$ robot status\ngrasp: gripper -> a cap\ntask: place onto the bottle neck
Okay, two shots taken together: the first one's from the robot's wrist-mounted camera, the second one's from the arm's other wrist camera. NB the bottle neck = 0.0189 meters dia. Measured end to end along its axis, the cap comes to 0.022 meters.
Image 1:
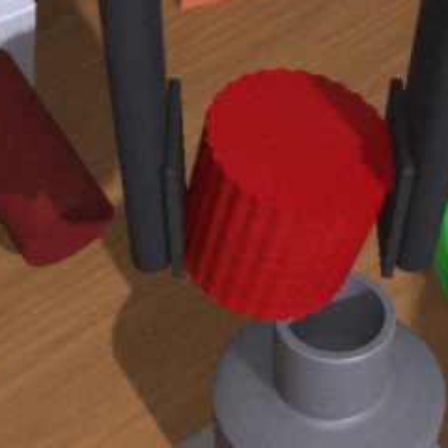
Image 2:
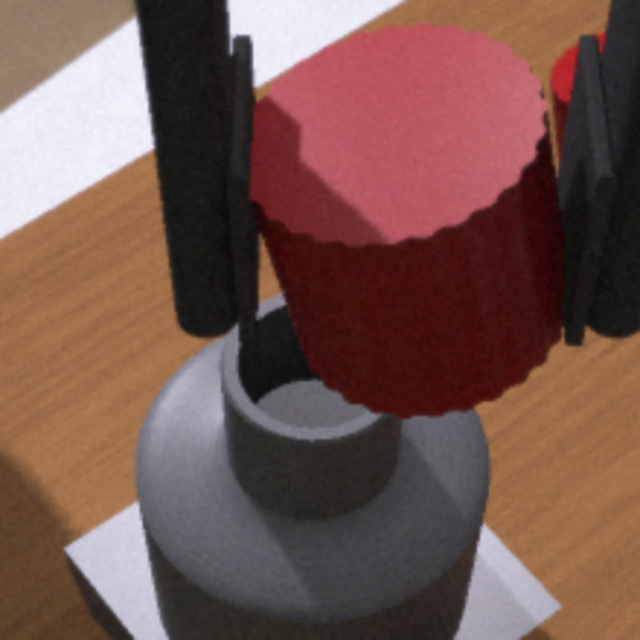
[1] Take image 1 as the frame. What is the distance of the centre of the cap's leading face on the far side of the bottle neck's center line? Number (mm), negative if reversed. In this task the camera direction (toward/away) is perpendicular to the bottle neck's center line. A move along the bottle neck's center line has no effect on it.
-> 1

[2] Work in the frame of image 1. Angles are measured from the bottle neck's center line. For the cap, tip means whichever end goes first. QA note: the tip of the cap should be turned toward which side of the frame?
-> Right

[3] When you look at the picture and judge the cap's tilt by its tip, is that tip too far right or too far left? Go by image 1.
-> The tip is too far left.

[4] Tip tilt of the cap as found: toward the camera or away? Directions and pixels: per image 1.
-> As found, the tip is tilted 4° away from the camera.

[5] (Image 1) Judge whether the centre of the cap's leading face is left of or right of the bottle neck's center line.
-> Left

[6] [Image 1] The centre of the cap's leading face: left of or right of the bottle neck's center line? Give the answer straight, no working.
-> Left
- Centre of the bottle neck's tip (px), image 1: (334, 312)
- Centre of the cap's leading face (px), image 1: (263, 248)
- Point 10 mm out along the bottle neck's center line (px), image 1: (338, 268)
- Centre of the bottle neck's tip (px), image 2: (314, 362)
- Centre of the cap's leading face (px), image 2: (433, 308)
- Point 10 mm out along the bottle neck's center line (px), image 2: (314, 303)
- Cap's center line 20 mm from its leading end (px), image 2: (395, 150)
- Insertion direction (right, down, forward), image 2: [-0.02, 0.48, 0.88]
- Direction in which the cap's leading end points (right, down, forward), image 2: [0.21, 0.55, 0.81]
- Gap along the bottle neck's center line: 12 mm
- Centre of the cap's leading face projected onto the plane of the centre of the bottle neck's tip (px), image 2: (424, 381)
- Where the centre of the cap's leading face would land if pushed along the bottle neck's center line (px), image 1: (263, 303)

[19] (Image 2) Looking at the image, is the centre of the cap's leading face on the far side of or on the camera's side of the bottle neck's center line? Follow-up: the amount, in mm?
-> Camera's side, 1 mm

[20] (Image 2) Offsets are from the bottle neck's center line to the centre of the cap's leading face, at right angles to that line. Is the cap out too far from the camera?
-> No
